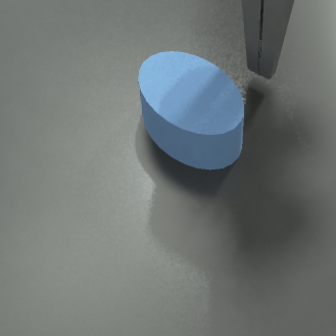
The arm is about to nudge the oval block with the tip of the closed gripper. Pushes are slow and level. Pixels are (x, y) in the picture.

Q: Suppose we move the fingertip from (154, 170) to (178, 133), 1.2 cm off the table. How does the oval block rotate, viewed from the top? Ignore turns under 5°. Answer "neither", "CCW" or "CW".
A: neither
